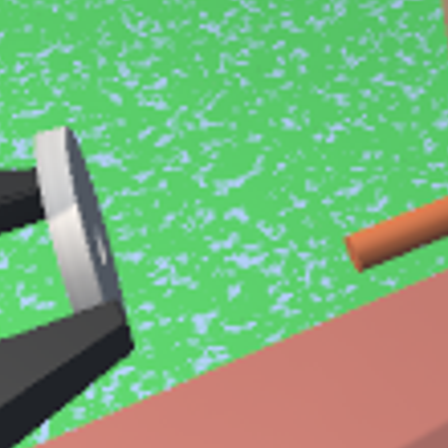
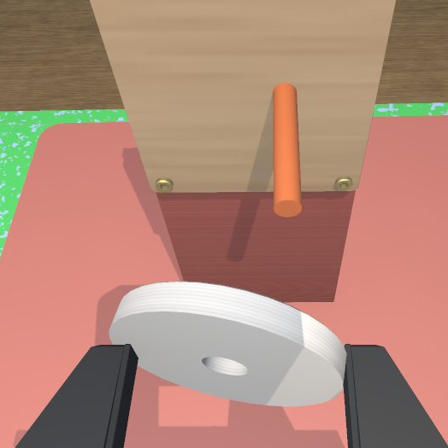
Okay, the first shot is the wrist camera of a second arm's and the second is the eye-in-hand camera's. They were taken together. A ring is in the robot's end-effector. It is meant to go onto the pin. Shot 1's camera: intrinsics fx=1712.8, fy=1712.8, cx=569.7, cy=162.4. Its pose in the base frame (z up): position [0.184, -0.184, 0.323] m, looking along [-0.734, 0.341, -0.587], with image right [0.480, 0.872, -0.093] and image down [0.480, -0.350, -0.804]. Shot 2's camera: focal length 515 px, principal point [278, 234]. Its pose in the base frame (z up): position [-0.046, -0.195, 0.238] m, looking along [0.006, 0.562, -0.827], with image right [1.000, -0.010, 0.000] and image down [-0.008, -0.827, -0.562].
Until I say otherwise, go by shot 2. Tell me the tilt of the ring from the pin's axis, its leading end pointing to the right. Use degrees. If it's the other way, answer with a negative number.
12
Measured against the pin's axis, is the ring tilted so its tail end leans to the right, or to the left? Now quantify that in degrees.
12° left
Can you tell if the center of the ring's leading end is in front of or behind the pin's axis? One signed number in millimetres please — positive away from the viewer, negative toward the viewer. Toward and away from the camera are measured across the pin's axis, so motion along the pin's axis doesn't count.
-14
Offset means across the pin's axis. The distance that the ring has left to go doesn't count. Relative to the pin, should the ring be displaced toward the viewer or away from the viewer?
Away from the viewer
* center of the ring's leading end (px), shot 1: [99, 241]
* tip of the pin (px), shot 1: [352, 254]
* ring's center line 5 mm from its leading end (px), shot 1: [69, 249]
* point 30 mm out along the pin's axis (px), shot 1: [187, 321]
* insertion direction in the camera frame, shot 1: [0.87, -0.35, 0.34]
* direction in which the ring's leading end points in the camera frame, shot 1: [0.95, -0.25, 0.18]
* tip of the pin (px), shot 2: [287, 208]
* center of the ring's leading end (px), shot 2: [232, 338]
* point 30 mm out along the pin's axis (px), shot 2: [290, 326]
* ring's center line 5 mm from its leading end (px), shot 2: [225, 366]
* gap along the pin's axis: 38 mm
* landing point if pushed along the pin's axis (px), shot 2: [239, 169]
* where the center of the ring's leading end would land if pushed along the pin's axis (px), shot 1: [315, 160]
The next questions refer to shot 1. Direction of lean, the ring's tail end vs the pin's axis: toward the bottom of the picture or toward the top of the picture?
up
